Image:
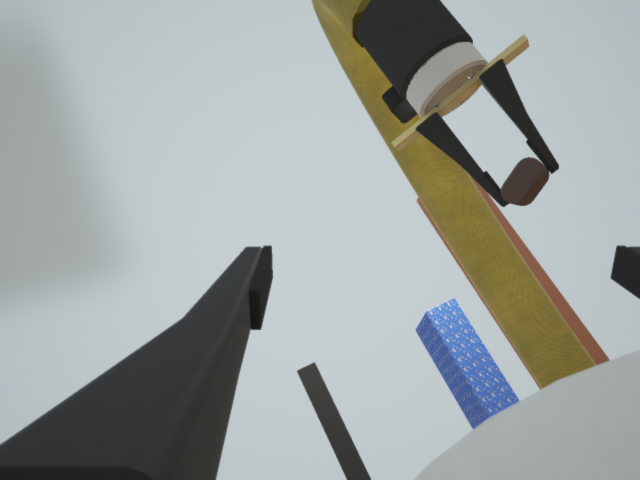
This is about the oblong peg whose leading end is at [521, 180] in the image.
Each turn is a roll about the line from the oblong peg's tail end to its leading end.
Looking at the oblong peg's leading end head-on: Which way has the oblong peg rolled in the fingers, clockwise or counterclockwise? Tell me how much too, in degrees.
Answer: counterclockwise, 20°
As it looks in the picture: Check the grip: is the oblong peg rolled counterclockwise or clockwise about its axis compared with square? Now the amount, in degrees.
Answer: counterclockwise, 20°
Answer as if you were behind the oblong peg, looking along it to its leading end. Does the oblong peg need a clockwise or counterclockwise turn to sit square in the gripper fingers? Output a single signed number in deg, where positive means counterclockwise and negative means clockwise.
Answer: 20
